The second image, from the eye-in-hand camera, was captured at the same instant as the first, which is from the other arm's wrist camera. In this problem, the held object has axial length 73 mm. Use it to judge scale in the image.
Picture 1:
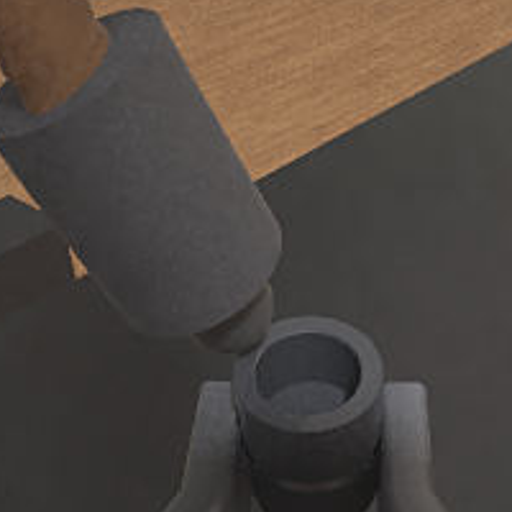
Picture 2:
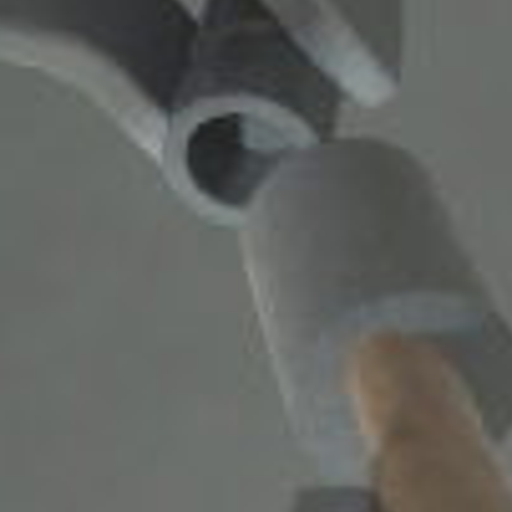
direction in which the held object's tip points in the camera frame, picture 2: [-0.33, -0.40, 0.86]
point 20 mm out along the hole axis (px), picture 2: (207, 314)
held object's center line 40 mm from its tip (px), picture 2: (431, 445)
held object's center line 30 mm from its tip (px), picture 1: (90, 103)
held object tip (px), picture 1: (239, 324)
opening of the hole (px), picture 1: (307, 370)
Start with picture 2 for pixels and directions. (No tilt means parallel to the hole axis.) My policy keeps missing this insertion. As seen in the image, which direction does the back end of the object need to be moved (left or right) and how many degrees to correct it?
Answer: Left, 15 degrees
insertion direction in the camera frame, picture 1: [0.00, 0.81, 0.59]
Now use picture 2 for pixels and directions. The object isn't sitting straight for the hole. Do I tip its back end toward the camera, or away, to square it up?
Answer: Away
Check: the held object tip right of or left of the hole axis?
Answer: right
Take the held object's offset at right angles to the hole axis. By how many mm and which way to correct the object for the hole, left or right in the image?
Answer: 7.8 mm left
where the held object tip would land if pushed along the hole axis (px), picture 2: (329, 162)
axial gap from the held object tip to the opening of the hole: 3.1 mm
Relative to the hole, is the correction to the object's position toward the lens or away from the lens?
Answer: Away from the lens
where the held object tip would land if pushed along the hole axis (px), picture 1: (242, 343)
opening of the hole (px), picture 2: (243, 163)
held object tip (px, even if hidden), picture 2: (325, 183)
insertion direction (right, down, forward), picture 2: [-0.02, -0.58, 0.81]
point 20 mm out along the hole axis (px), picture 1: (299, 228)
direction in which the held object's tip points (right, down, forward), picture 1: [0.36, 0.75, 0.56]
